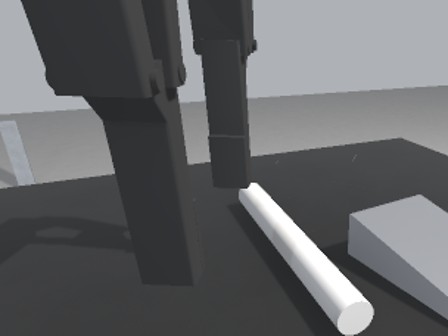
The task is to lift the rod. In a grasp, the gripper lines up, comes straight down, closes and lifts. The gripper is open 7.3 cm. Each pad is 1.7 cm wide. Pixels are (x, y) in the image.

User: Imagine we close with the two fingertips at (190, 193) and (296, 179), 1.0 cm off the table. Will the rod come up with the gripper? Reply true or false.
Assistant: false
